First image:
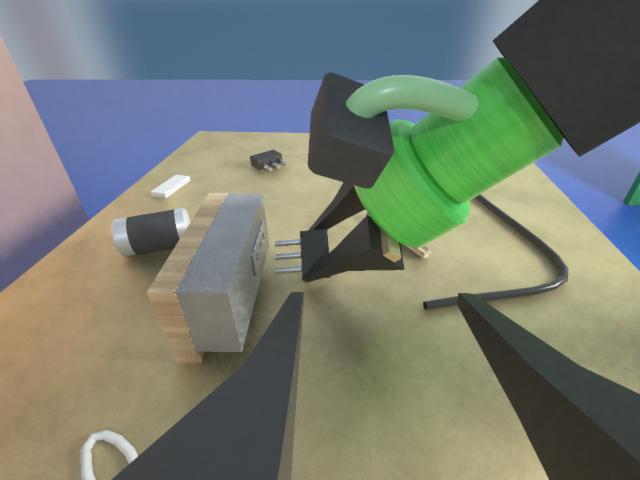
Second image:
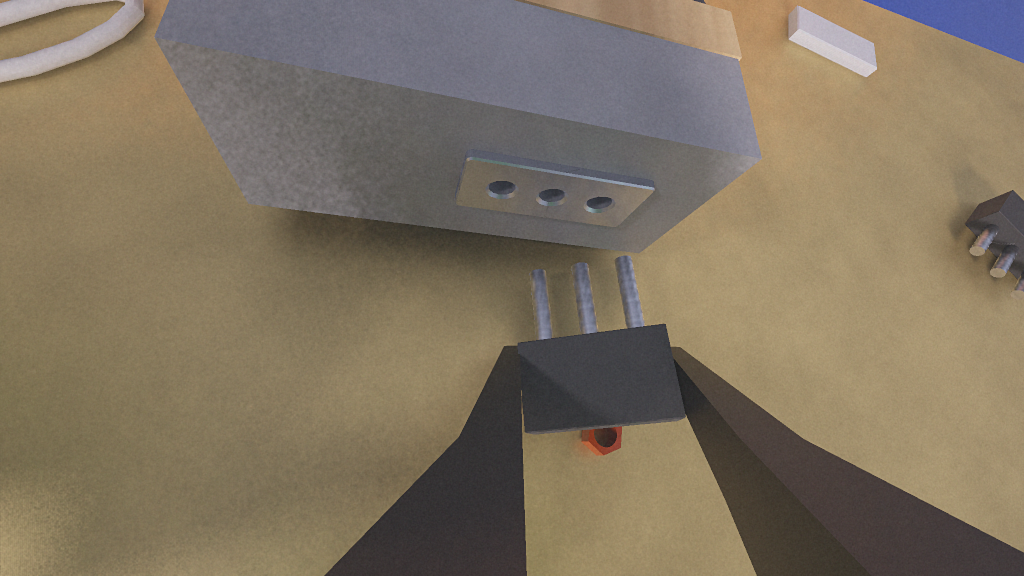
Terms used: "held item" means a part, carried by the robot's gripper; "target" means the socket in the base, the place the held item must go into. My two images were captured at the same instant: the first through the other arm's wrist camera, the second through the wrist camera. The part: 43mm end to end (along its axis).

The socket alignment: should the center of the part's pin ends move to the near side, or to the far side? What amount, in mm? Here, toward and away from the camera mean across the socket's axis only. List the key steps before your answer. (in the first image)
The first image: tip at (275, 257), socket at (260, 246)
The second image: tip at (579, 265), socket at (552, 197)
Let g be the gap along the axis, d the offset away from the first image's camera, and s the offset downward in the first image
s ≈ 7.7 mm
In the first image it looks 11.6 mm out along the axis: 0.98 g + 0.21 d = 11.6
In the second image it looks 7.2 mm across the axis (right is positive): 0.53 d - 0.85 s = 7.2
Solving: g = 6.3 mm, d = 25.9 mm
Answer: near side, 25.9 mm

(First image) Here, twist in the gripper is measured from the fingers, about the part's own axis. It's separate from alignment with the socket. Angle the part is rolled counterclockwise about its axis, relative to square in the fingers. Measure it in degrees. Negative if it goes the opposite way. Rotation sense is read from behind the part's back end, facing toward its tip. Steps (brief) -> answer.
Across its tip, its midline runs from (275, 241) to (275, 273)
Square in the fingers, that would run from (275, 243) to (274, 271)
So it's rolled about 12° counterclockwise
Answer: 12

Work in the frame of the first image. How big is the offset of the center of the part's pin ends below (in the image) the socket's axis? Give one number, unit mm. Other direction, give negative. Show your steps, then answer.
Tip at (275, 257), socket at (260, 246)
Gap along the axis ≈ 6.4 mm
Pushed straight in, it lands at (267, 257)
Its miss has a component of 10.1 px toward the bottom of the picture
Scale that way ≈ 1.31 px/mm
Offset = 10.1 / 1.31 = 7.7 mm
Answer: 7.7

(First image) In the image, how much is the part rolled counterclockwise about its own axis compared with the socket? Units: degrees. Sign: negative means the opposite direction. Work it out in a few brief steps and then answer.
Across its tip, its midline runs from (275, 241) to (275, 273)
Matched to the socket, that would run from (276, 246) to (274, 268)
So it's rolled about 27° counterclockwise
Answer: 27

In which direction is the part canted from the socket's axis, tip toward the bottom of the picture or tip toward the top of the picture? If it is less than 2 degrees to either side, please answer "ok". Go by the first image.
down

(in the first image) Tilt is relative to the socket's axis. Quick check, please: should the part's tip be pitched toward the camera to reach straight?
No

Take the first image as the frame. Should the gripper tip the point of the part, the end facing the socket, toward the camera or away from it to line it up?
Away from it

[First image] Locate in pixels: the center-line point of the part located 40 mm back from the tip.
(325, 253)

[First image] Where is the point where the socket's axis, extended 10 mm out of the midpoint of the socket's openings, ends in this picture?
(274, 246)

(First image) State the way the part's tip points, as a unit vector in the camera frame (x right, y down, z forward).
[-1.00, 0.07, -0.01]

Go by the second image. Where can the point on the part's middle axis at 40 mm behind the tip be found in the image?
(601, 413)

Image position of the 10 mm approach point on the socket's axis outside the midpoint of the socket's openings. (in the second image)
(553, 236)

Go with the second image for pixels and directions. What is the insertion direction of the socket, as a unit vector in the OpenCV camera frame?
[0.01, -0.93, 0.36]

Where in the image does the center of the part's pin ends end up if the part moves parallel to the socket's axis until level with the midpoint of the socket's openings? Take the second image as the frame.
(578, 245)

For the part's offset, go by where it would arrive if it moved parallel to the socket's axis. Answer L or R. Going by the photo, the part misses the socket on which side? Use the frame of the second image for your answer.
R

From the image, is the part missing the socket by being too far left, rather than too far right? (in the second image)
No
